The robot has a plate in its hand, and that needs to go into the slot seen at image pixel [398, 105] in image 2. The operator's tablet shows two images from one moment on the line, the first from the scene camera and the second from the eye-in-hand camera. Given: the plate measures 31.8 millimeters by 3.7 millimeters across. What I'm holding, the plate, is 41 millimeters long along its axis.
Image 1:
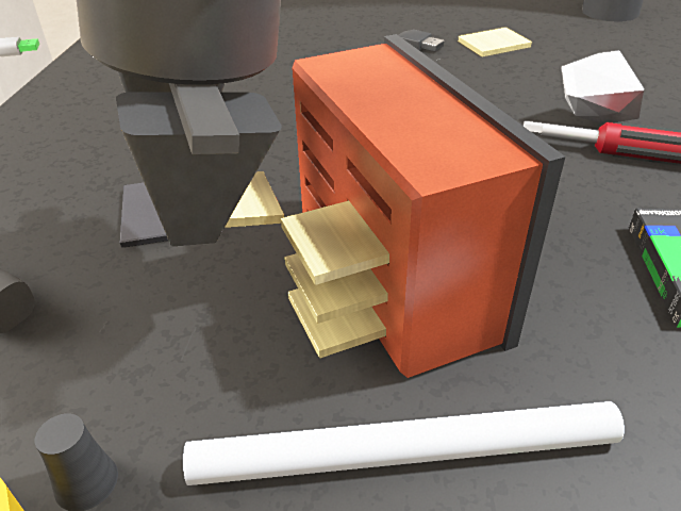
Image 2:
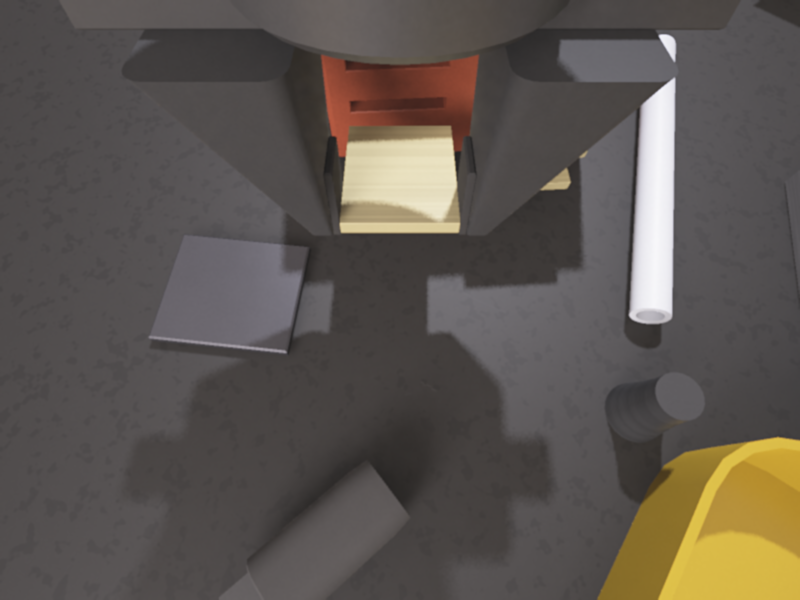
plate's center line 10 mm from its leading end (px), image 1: (247, 197)
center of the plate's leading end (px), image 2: (400, 130)
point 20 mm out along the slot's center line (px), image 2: (401, 150)

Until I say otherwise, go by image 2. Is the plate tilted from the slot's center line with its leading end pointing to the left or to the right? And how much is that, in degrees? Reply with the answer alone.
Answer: 3° right

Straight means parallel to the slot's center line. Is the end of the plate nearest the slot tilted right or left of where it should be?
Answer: right
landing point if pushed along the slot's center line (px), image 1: (318, 184)
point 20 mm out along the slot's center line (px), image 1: (272, 213)

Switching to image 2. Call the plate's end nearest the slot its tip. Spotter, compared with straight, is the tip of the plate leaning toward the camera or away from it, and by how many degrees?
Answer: Away from the camera, 10°

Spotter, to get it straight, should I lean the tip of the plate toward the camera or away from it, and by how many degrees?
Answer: Toward the camera, 10°

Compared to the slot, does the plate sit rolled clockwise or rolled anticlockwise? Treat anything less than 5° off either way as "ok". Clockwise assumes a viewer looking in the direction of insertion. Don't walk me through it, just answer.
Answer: ok
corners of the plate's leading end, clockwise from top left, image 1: (263, 171), (284, 214), (283, 223), (262, 179)
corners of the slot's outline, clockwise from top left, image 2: (350, 101), (445, 97), (444, 108), (351, 112)
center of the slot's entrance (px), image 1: (319, 201)
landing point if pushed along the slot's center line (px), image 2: (396, 87)

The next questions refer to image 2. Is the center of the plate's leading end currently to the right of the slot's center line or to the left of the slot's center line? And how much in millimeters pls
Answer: 0.0 mm
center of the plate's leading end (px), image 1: (273, 196)

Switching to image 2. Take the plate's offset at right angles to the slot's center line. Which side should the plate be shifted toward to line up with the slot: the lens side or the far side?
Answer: the far side

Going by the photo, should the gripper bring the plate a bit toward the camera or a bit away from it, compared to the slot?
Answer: A bit away from the camera, 7.8 mm.
